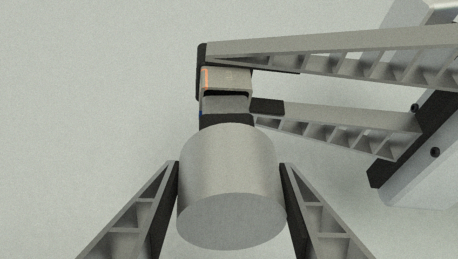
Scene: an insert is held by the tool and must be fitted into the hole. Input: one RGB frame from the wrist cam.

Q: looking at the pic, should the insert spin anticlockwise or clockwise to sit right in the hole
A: clockwise
